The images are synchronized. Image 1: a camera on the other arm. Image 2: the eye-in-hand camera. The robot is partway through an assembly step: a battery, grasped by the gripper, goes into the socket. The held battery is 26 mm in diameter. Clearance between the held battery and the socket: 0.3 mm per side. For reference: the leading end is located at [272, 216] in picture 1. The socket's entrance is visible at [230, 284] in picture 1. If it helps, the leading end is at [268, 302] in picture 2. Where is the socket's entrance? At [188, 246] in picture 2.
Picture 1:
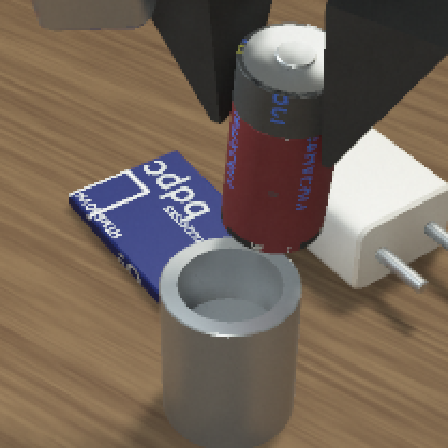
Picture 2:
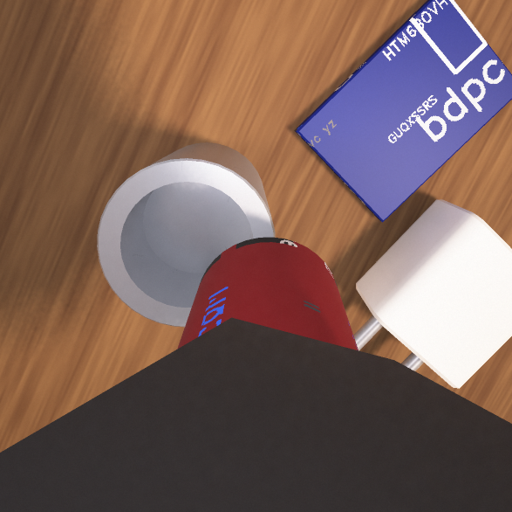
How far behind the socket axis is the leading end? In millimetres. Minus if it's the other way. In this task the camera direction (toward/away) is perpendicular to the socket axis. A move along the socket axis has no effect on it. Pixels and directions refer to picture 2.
5.8

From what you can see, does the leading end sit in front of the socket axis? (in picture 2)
no
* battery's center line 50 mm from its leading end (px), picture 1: [295, 58]
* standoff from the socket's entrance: 10.0 mm
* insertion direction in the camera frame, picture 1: [0.01, 0.69, 0.73]
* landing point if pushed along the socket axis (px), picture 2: [265, 279]
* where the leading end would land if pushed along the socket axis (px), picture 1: [270, 246]
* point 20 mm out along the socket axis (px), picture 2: [169, 289]
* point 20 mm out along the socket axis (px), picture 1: [231, 223]

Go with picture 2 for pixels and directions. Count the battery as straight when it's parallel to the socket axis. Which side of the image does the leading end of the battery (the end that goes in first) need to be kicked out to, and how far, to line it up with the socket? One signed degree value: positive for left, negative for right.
3°

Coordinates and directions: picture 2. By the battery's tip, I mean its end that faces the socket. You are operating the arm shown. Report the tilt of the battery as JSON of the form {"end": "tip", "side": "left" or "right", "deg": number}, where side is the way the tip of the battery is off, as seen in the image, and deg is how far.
{"end": "tip", "side": "right", "deg": 3}

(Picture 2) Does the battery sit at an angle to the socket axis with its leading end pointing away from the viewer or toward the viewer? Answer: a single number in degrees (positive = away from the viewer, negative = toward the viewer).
-5
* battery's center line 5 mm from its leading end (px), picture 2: [268, 318]

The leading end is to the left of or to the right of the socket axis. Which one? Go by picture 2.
right
